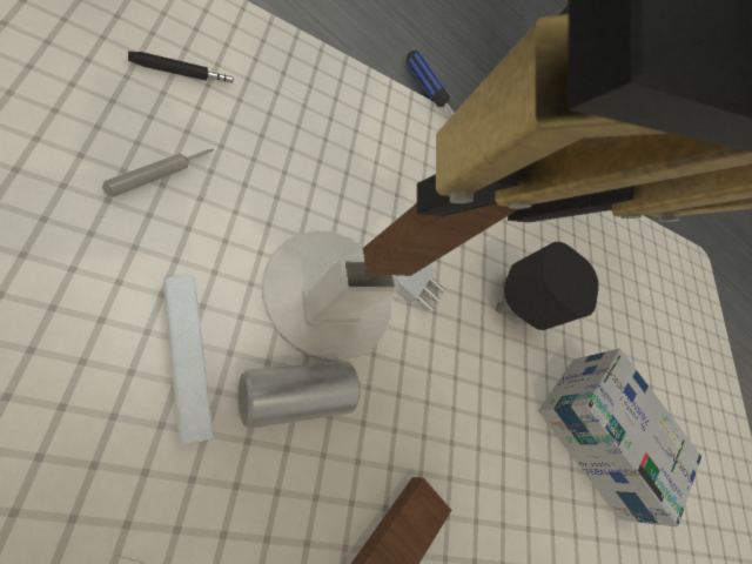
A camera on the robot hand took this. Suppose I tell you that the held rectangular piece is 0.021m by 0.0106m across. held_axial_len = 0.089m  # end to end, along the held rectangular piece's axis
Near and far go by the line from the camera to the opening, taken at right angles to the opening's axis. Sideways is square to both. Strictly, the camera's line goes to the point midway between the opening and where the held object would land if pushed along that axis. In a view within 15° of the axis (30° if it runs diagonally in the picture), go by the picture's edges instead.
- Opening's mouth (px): [370, 274]
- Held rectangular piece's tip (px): [387, 262]
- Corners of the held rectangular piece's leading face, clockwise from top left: [362, 248], [406, 252], [410, 276], [366, 273]
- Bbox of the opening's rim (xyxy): [345, 261, 394, 286]
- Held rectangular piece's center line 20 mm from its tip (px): [416, 241]
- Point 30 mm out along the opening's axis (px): [405, 245]
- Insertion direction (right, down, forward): [-0.44, 0.34, 0.83]
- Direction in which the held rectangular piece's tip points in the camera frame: [-0.51, 0.34, 0.79]
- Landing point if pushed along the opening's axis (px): [370, 275]
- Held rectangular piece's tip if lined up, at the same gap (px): [387, 260]
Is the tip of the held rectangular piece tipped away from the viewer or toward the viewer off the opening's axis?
Toward
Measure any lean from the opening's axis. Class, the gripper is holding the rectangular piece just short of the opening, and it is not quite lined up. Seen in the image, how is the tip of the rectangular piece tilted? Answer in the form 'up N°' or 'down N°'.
up 2°
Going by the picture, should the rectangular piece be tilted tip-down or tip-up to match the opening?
tip-down
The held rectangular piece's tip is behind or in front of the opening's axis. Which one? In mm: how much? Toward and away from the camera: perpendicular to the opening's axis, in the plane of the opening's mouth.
0.6 mm in front
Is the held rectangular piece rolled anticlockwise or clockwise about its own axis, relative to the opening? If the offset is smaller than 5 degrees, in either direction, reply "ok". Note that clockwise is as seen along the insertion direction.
ok
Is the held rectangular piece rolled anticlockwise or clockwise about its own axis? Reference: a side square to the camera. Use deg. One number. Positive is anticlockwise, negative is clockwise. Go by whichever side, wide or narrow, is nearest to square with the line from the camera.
-33
